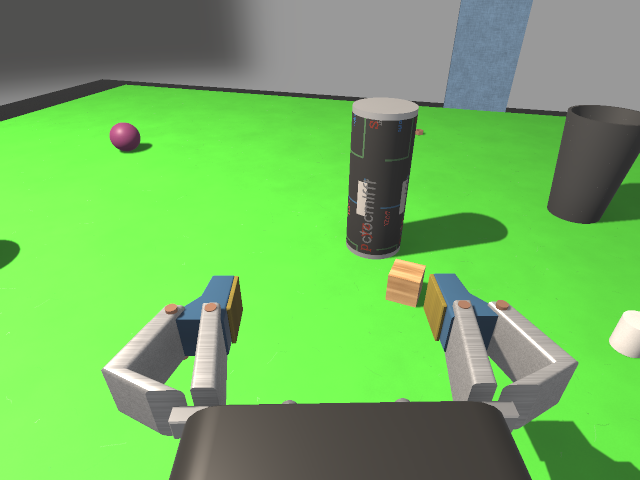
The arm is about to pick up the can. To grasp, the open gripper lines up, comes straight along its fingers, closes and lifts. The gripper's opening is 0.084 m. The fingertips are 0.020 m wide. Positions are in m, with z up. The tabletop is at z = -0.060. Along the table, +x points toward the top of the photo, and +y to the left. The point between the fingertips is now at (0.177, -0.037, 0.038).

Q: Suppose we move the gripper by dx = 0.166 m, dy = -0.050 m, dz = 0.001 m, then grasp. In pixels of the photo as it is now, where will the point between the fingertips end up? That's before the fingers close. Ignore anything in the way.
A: (390, 157)

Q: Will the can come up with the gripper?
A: No

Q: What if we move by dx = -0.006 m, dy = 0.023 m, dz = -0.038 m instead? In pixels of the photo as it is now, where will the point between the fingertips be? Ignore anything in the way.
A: (285, 359)

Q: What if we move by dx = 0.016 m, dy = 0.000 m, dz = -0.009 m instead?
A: (332, 284)
